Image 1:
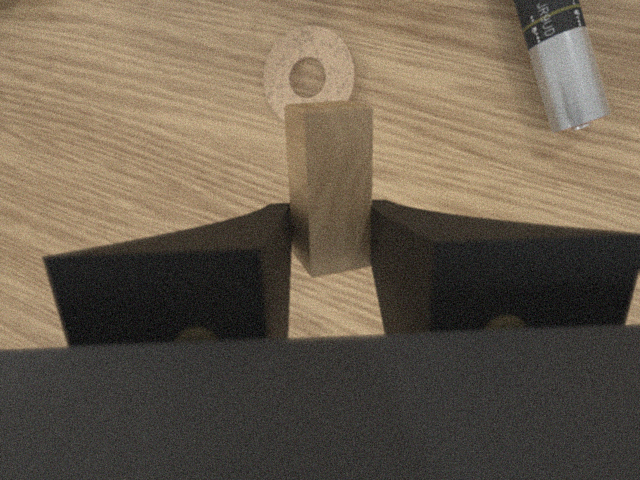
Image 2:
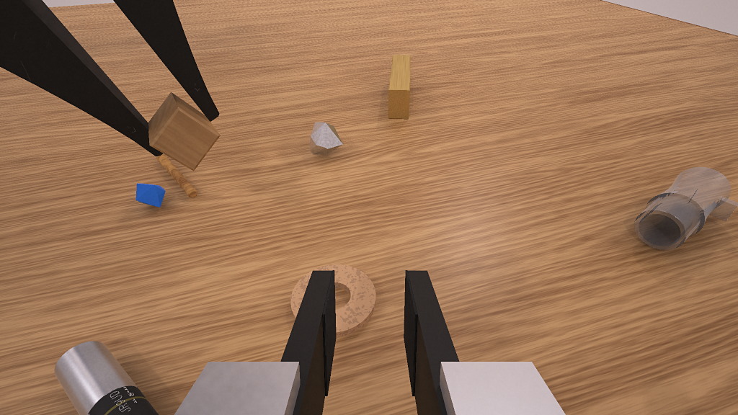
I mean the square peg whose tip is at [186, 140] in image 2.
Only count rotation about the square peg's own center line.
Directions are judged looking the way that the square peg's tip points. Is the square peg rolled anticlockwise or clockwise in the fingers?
Clockwise

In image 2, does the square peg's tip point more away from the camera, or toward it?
Toward
